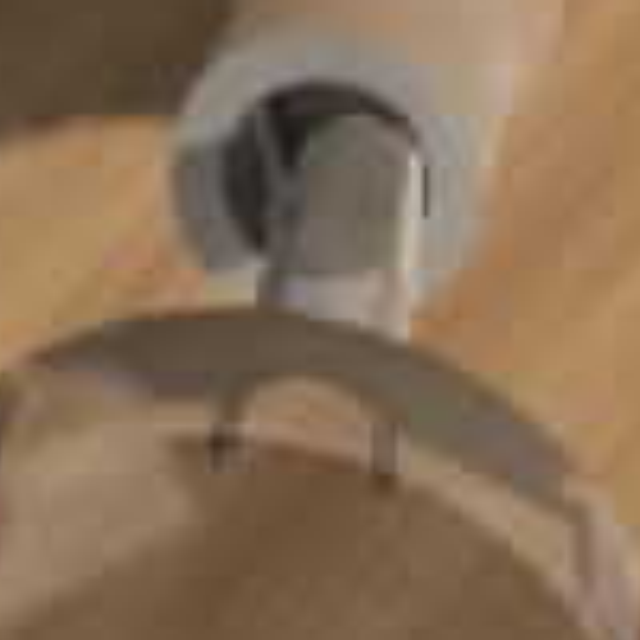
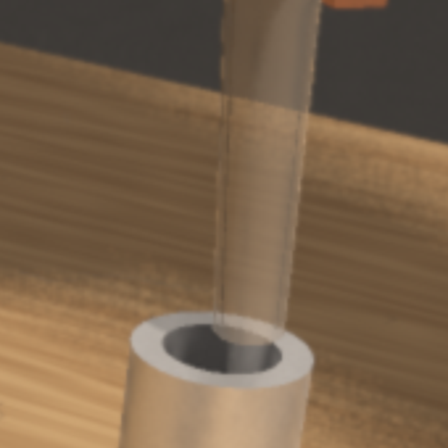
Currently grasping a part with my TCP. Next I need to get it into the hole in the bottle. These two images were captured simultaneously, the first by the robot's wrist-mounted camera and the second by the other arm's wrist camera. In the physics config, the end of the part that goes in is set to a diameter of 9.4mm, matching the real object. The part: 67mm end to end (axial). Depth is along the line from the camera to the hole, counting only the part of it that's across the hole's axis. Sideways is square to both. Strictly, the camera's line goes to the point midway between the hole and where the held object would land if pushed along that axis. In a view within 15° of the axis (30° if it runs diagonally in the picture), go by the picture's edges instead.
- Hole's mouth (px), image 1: (324, 181)
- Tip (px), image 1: (361, 173)
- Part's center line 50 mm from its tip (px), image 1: (275, 588)
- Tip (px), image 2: (248, 329)
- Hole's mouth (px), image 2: (222, 348)
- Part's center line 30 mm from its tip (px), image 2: (268, 57)
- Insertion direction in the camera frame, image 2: [-0.09, 0.89, 0.44]
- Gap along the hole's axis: 3 mm
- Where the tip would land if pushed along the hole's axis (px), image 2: (244, 359)
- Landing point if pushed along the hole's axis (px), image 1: (367, 156)
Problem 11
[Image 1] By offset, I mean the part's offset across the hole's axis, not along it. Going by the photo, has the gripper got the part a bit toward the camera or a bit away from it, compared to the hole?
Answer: A bit toward the camera, 3 mm.
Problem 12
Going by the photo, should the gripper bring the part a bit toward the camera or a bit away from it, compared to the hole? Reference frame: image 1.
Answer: A bit away from the camera, 3 mm.
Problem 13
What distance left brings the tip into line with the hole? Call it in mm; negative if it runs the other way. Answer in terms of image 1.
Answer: +2
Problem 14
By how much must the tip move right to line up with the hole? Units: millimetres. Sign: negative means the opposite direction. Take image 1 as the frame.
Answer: -2
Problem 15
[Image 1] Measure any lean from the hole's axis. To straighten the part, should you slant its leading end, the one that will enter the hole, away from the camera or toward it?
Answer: away
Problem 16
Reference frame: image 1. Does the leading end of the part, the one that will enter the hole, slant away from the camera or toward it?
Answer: toward
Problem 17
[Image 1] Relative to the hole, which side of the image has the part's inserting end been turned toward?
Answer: Left
